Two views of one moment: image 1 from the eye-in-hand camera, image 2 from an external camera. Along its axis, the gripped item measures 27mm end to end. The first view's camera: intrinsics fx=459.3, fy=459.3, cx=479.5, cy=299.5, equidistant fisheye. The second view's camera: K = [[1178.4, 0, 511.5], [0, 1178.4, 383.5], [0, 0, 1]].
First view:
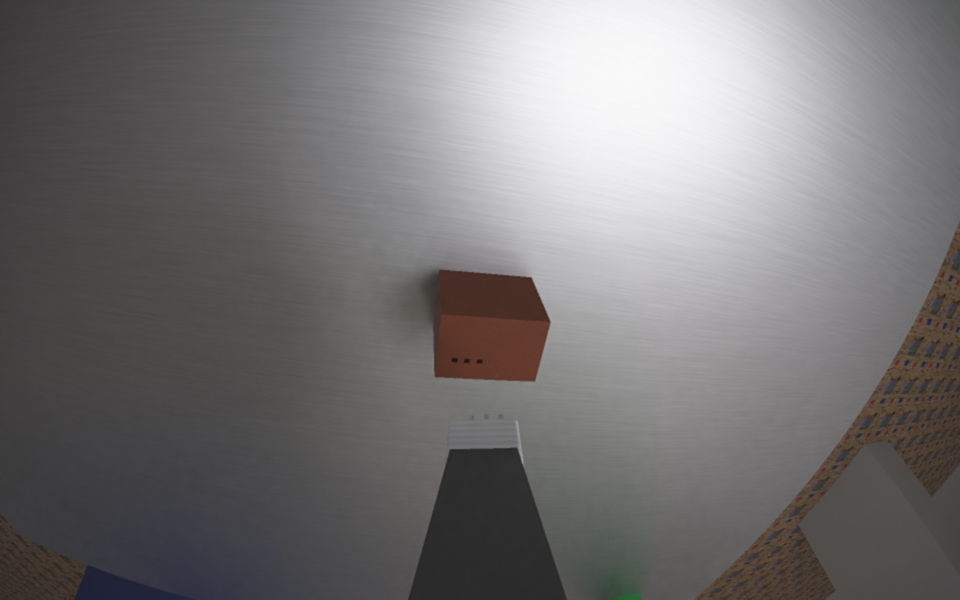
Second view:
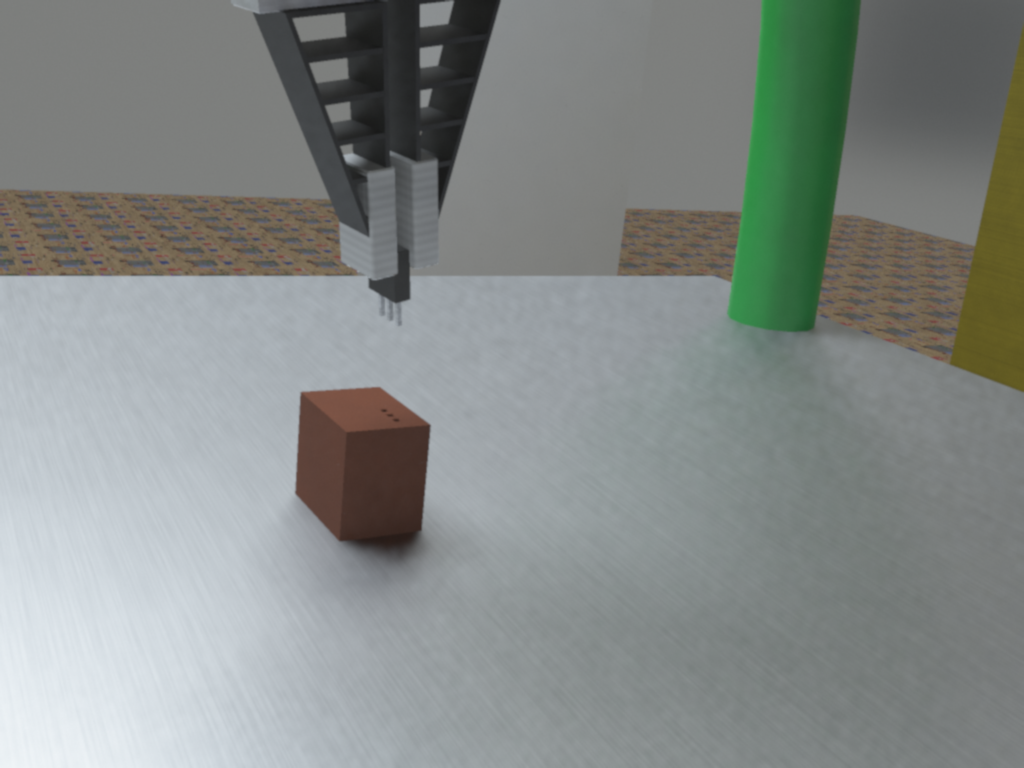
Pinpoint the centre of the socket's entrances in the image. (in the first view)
(466, 361)

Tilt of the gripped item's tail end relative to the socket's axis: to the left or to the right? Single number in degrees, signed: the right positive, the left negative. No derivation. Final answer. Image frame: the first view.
-4.1

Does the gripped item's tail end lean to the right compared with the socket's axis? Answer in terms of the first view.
no

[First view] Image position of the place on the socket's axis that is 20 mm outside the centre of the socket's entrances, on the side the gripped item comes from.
(471, 393)

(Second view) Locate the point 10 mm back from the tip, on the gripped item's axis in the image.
(389, 292)

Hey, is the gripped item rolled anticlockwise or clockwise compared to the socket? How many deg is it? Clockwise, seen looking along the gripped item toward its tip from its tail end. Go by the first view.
anticlockwise, 8.8 degrees

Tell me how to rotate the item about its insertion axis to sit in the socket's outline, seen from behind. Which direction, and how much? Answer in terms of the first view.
Clockwise, 8.8 degrees

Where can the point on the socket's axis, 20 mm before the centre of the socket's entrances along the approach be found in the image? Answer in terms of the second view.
(395, 358)

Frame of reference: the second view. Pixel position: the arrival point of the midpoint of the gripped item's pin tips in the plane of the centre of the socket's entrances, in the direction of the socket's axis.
(383, 411)

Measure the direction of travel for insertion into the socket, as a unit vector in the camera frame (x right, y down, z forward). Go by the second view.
[-0.10, 0.95, 0.29]

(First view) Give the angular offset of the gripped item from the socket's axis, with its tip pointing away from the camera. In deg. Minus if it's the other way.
10.7

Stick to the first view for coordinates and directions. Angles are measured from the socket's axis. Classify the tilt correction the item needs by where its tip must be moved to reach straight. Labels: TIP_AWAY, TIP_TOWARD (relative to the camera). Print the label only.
TIP_TOWARD

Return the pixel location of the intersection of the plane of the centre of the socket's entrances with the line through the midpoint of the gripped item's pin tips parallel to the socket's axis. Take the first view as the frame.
(477, 360)

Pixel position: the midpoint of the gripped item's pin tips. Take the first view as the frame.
(486, 415)

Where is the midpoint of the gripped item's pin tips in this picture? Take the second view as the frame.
(390, 320)

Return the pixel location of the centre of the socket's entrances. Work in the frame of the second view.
(390, 415)
